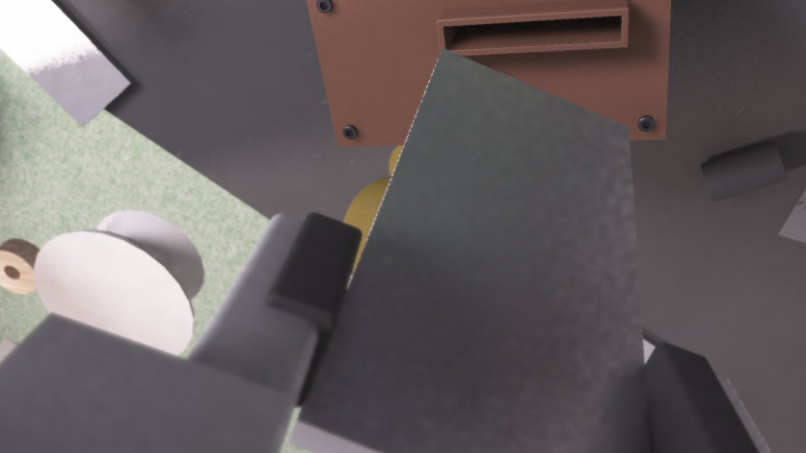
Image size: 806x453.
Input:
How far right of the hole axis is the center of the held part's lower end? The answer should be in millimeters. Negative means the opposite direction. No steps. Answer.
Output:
3.3
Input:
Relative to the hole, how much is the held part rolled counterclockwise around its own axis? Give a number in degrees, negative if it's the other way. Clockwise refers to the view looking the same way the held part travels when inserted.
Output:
-28.2
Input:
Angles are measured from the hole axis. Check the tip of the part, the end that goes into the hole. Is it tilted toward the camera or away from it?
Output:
Toward the camera
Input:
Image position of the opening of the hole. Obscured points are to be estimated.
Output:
[530, 34]
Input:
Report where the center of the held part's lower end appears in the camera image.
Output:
[531, 96]
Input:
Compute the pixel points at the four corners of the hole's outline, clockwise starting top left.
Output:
[443, 27], [621, 16], [621, 41], [446, 51]
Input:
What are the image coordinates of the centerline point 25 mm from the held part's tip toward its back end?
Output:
[522, 156]
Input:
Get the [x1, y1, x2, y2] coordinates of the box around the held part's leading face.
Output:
[434, 47, 628, 144]
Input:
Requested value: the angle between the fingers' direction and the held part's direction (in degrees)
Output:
17.3
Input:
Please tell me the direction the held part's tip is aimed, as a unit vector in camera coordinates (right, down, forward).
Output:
[0.19, -0.58, 0.79]
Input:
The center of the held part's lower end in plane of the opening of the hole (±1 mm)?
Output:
No
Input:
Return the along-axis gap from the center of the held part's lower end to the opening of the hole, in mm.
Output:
38.1
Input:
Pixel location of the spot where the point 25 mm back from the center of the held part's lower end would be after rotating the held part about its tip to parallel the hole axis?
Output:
[521, 149]
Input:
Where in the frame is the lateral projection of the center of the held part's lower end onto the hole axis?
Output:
[516, 93]
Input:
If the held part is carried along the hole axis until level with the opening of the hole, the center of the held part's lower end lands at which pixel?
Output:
[543, 37]
